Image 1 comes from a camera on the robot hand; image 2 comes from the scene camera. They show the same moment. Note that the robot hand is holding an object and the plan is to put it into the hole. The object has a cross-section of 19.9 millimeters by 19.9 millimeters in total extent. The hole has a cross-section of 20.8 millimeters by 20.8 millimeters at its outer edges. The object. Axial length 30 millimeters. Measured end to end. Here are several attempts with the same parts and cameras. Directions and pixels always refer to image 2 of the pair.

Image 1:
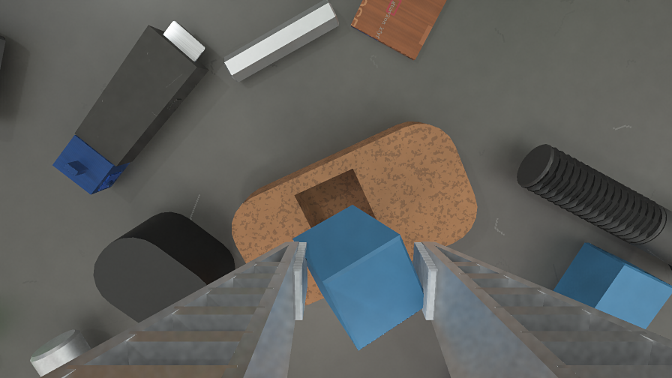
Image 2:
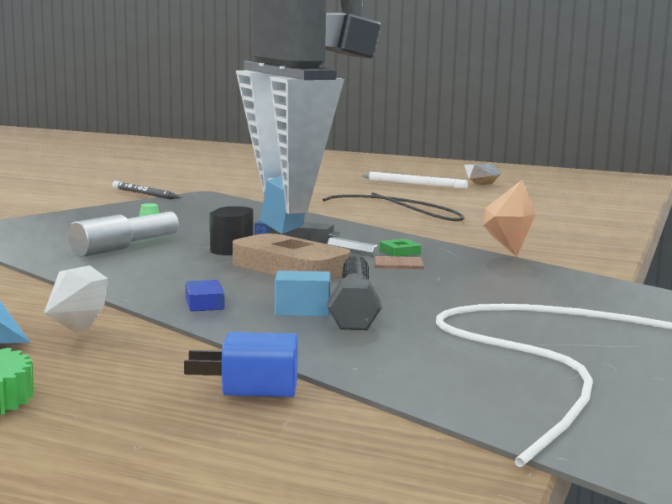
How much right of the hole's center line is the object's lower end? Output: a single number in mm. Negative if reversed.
-7.3
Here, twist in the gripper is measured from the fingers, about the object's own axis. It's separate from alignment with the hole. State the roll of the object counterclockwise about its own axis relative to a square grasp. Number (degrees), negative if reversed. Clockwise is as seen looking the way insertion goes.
+25
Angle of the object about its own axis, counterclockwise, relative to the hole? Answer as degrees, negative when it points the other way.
0
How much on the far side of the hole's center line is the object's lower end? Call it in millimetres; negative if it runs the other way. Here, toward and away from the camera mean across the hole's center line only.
-2.8
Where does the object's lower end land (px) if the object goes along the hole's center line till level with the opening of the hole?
(281, 244)
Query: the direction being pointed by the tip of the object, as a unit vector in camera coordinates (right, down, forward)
[-0.18, 0.85, 0.49]

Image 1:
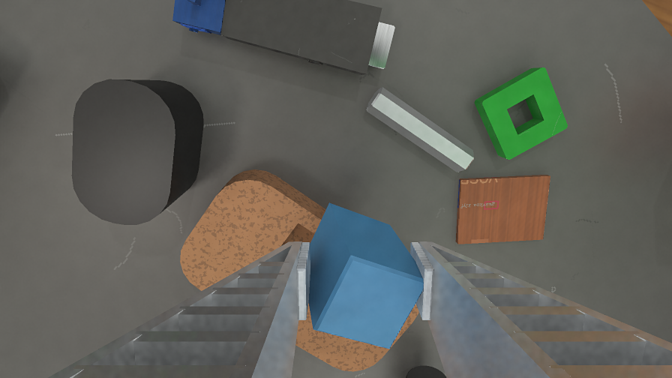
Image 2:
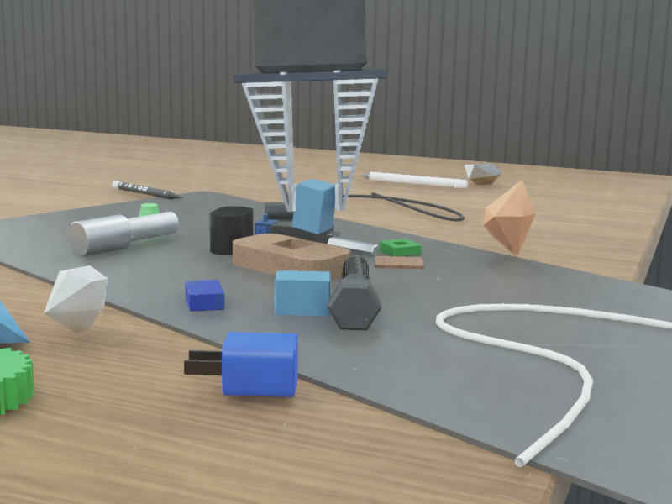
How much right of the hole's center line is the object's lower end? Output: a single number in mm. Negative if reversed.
+12.9
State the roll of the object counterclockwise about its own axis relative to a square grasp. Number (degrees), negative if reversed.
-25
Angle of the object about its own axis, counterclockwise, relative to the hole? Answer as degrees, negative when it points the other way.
+12
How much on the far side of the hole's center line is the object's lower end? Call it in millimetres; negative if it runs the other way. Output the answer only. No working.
+10.4
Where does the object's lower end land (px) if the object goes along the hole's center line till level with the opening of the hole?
(312, 240)
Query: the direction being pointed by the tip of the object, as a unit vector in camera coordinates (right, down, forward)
[-0.13, 0.94, 0.32]

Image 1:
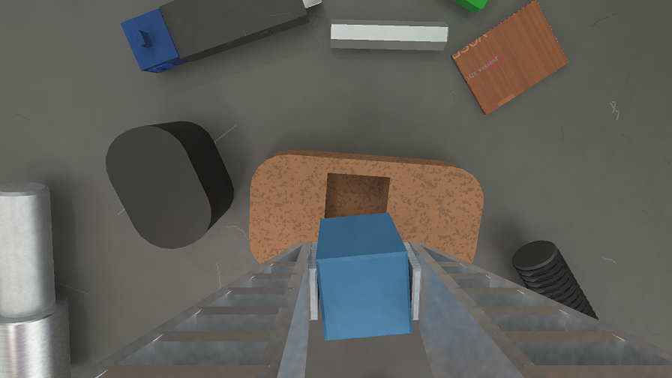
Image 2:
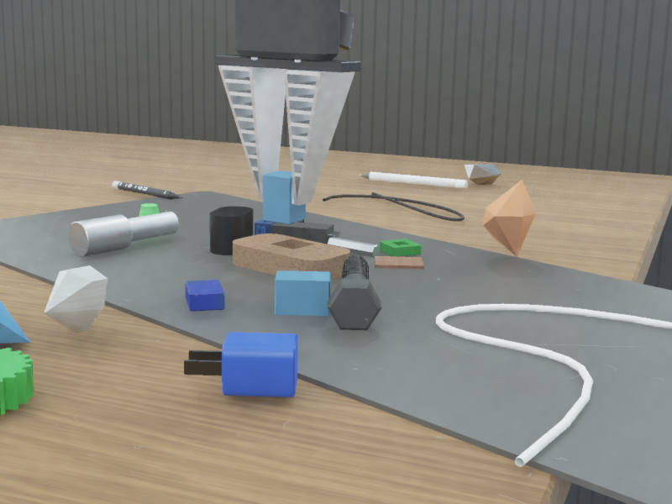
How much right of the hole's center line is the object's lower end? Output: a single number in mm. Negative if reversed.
-5.4
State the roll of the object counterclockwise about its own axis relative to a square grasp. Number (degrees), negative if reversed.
+6
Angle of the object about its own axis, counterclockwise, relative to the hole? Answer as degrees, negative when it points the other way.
+10
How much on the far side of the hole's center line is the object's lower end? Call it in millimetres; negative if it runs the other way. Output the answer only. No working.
-6.0
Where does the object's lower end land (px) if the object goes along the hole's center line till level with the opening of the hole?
(284, 246)
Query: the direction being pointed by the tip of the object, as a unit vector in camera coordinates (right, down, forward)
[-0.02, 0.97, 0.24]

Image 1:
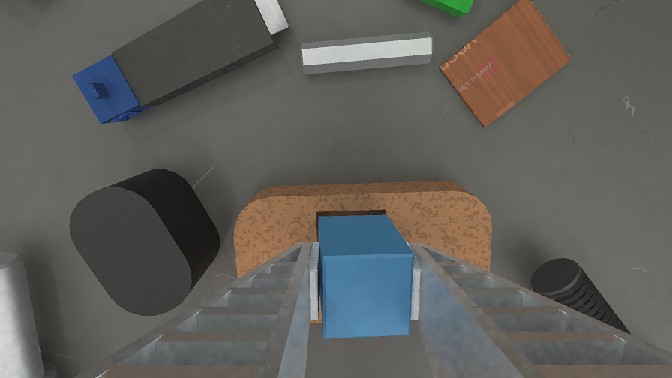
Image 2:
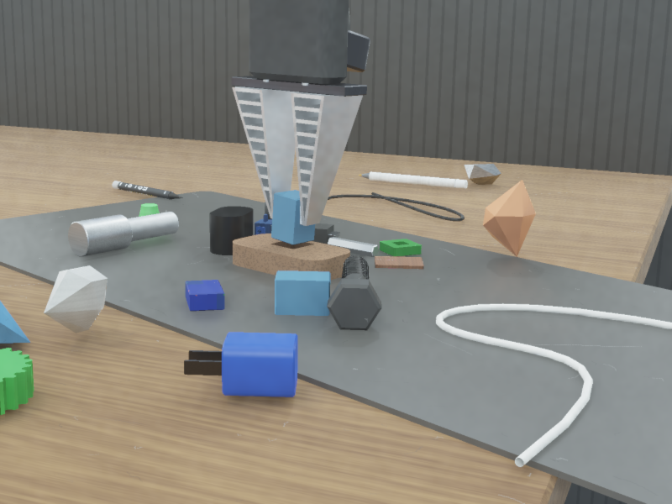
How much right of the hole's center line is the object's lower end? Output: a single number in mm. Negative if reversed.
0.0
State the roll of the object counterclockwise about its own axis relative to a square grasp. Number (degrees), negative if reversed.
0
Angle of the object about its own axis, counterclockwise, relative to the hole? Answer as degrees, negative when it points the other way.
-2
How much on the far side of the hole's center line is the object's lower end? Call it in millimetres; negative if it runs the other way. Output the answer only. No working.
0.0
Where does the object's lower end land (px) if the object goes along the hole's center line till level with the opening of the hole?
(292, 244)
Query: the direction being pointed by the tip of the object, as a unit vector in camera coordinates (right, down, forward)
[-0.08, 0.96, 0.28]
